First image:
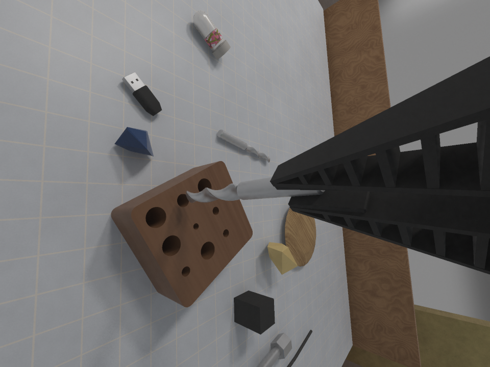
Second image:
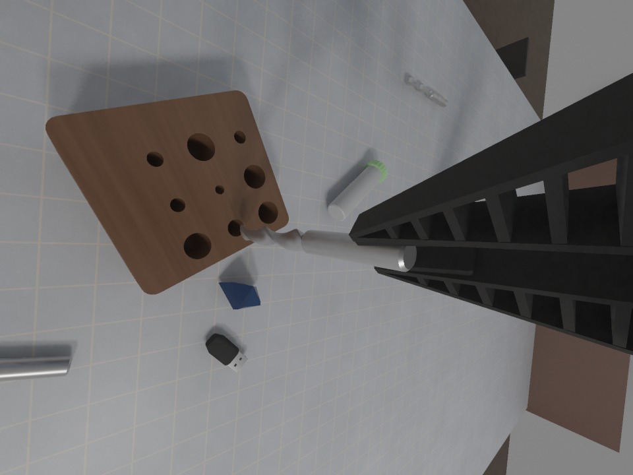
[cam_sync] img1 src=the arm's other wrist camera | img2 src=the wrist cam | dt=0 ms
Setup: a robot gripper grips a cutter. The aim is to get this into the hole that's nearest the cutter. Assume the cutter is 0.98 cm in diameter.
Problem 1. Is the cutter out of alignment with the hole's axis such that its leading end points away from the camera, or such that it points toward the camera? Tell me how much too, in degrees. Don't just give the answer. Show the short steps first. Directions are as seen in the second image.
Leading end at [244, 232]
50 mm back along its center line: [302, 240]
If it were straight, that would be at [297, 239]
The difference has a component of 5.0 px away from the camera
At about 1.91 px/mm, that's 5.0 / 1.91 = 2.6 mm
Its back end leans asin(2.6 / 50) = 3° that way, so its leading end points toward the camera
Answer: 3° toward
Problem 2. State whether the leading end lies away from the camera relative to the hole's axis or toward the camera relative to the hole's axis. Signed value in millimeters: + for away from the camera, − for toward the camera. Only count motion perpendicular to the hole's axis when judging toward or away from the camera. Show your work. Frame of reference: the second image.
The second image: leading end at [244, 232], hole at [236, 227]
The first image: leading end at [189, 196], hole at [183, 200]
Let g be the gap along the axis, d the offset away from the second image's camera, and s the offset downward in the second image
s ≈ 2.1 mm
In the second image it looks 4.7 mm out along the axis: 0.4 g + 0.92 d - 0.01 s = 4.7
In the first image it looks 4.6 mm out along the axis: 0.53 g - 0.85 d + 0.09 s = 4.6
Solving: g = 9.8 mm, d = 0.9 mm
Answer: 0.9
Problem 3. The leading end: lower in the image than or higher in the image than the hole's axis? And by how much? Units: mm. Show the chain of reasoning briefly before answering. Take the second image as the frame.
Leading end at [244, 232], hole at [236, 227]
Gap along the axis ≈ 9.9 mm
Pushed straight in, it lands at [237, 231]
Its miss has a component of 3.6 px down in the image
Scale that way ≈ 1.71 px/mm
Offset = 3.6 / 1.71 = 2.1 mm
Answer: 2.1 mm lower
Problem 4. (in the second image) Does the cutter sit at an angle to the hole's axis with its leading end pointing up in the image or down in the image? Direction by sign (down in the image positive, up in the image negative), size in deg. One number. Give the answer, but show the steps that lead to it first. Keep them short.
Leading end at [244, 232]
50 mm back along its center line: [302, 240]
If it were straight, that would be at [297, 239]
The difference has a component of 0.4 px down in the image
At about 2.39 px/mm, that's 0.4 / 2.39 = 0.2 mm
Its back end leans asin(0.2 / 50) = 0° that way
Answer: 0
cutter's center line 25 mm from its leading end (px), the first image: [210, 194]
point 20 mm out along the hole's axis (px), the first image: [199, 199]
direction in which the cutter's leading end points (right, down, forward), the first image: [-0.71, 0.11, 0.70]
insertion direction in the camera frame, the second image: [-0.65, -0.07, 0.76]
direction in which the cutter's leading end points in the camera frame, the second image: [-0.68, -0.08, 0.73]
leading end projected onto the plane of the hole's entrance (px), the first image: [182, 197]
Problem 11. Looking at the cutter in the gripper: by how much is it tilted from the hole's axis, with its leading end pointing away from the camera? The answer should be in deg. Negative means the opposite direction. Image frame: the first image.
3
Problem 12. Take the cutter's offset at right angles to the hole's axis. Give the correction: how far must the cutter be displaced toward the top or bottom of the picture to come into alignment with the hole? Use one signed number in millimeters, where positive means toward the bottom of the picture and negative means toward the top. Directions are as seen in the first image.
+2.2 mm
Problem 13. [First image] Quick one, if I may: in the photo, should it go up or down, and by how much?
Down, 2.2 mm
